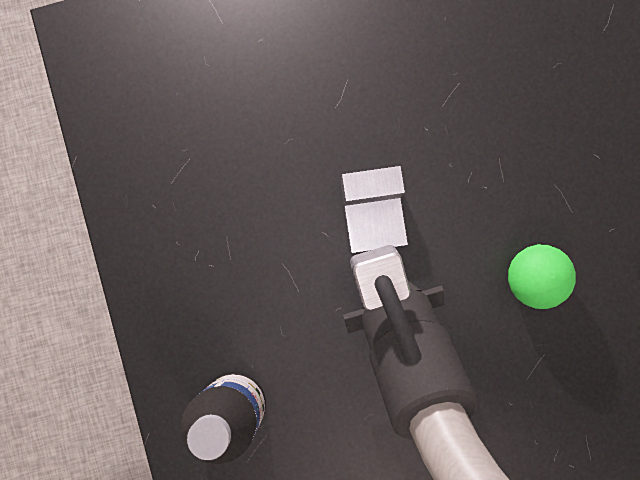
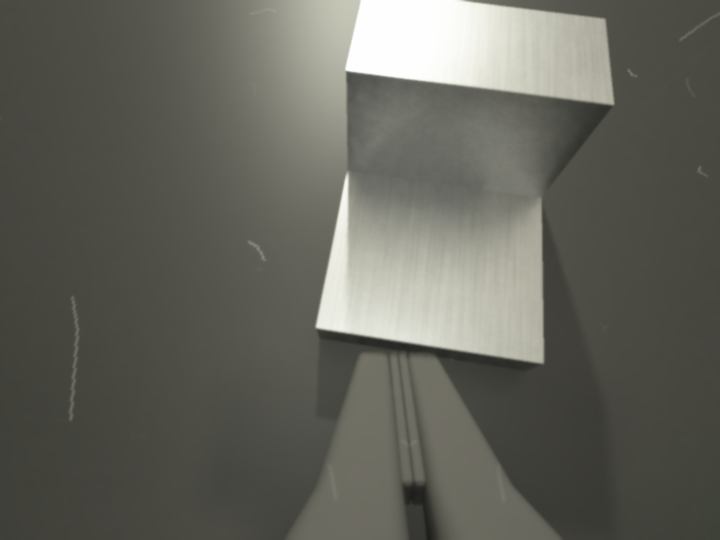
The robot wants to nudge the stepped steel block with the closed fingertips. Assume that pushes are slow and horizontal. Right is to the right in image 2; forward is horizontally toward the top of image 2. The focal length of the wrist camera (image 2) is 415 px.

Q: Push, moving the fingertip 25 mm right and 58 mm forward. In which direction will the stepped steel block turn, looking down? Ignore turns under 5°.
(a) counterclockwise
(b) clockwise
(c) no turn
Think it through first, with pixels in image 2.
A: The push goes from (396, 360) to (480, 152).
In image 2, it goes mostly up.
The center of mass is at (448, 165). Projected to the push's height, it's at (445, 174).
The push's line passes right of the center of mass.
Pushing up, right of the center of mass, turns it counterclockwise.
Answer: a

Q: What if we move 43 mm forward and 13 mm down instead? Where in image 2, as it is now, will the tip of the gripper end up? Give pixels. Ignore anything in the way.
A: (387, 222)

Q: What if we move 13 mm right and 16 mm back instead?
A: (458, 436)

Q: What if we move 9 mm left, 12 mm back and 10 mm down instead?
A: (355, 420)
